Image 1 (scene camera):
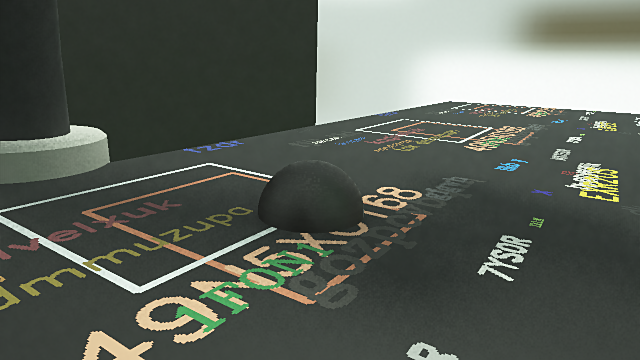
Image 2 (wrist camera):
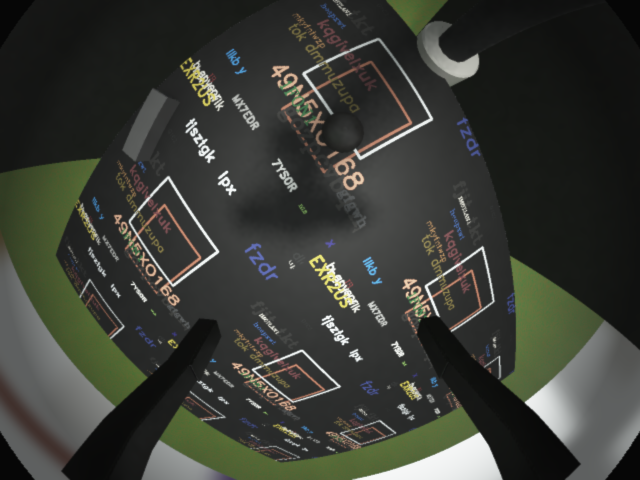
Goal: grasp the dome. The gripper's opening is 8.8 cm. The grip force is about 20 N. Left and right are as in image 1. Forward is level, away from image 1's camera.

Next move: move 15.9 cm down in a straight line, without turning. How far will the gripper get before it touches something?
All the way
